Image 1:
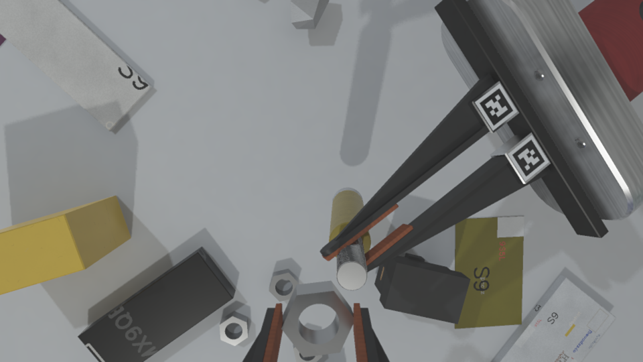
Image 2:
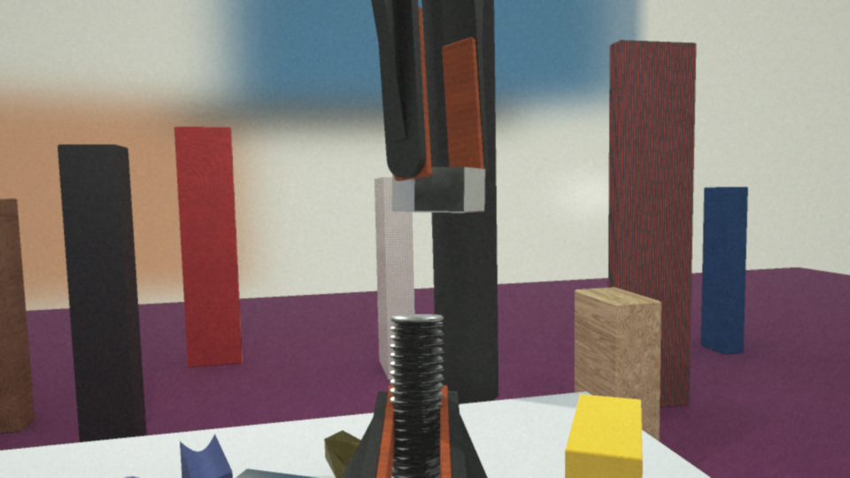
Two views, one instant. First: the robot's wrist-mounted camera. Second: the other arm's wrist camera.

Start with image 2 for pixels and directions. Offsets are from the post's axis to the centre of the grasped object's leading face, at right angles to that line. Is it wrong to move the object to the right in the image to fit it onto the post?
Yes

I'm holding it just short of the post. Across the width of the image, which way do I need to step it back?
To the left.

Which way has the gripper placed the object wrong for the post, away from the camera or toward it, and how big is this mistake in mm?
Away from the camera, 10.9 mm.

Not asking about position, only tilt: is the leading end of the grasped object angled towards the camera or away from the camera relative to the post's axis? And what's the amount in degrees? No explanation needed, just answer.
Away, 7.7°

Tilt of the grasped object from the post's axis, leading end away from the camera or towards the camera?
Away
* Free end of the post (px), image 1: (351, 276)
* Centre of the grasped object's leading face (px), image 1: (316, 311)
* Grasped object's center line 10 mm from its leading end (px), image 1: (318, 323)
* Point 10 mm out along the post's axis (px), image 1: (352, 287)
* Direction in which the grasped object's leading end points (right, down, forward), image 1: [-0.07, -0.09, 0.99]
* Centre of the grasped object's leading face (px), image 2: (438, 211)
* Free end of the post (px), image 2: (416, 315)
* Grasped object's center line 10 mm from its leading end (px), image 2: (438, 169)
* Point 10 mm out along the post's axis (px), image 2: (417, 270)
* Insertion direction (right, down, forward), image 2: [0.00, 1.00, -0.06]
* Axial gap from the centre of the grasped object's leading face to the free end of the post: 24.2 mm
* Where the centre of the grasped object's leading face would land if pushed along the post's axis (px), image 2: (438, 312)
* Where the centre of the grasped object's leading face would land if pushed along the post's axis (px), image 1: (320, 281)
